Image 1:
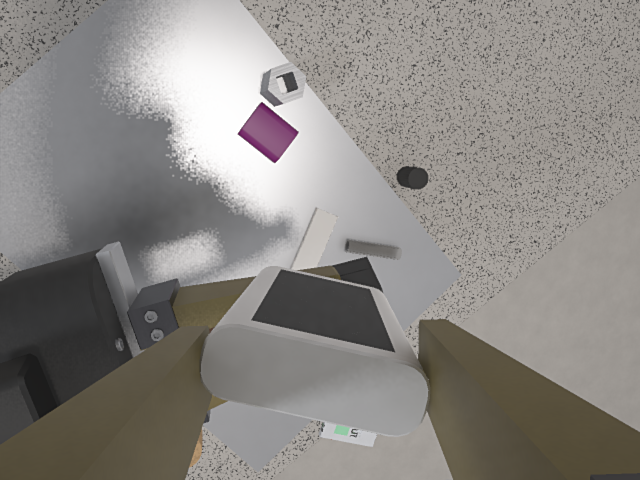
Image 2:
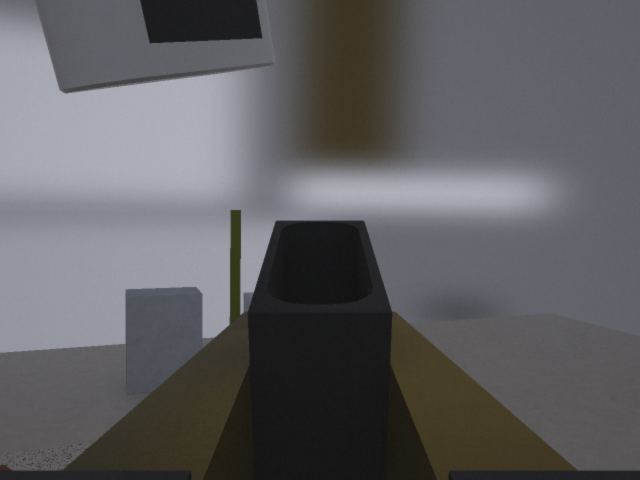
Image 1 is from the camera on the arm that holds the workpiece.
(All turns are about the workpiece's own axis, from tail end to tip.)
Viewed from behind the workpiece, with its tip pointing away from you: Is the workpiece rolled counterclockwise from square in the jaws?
No

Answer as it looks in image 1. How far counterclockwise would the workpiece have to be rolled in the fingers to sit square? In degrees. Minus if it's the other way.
+14

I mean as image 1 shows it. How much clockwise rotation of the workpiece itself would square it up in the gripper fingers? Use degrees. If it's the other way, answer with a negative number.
-14

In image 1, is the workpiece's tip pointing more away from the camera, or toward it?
Away

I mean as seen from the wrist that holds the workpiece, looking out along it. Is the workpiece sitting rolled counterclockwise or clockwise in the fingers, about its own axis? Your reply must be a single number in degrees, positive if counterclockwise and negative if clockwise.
-14
